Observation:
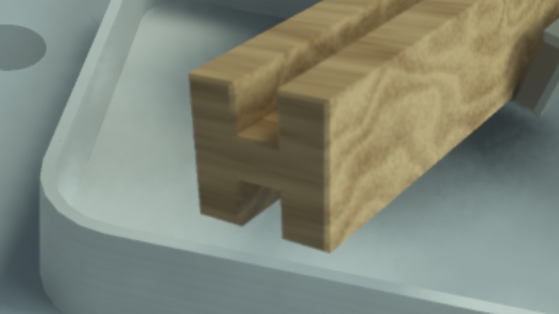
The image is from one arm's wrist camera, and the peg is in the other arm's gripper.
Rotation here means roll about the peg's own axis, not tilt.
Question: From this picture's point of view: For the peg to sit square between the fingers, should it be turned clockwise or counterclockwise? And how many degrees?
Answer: clockwise, 19°
